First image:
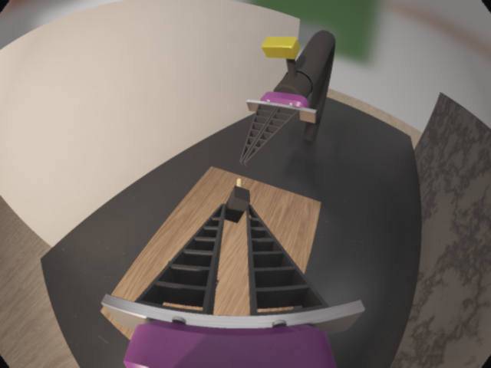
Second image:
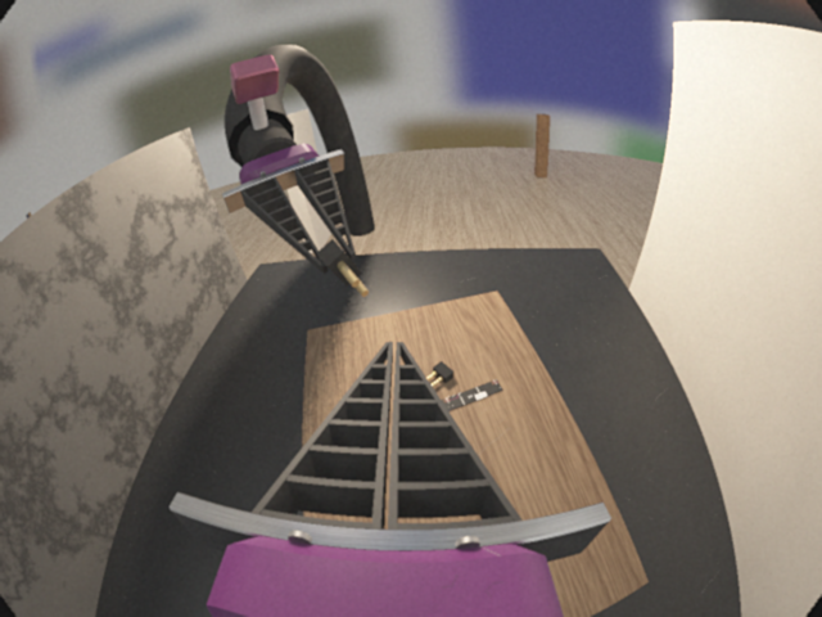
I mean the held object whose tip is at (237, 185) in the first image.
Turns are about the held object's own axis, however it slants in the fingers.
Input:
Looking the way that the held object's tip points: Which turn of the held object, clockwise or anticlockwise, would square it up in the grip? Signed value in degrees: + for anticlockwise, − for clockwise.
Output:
23
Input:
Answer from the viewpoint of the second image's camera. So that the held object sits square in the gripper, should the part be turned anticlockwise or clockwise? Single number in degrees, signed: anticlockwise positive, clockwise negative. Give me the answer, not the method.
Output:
-23
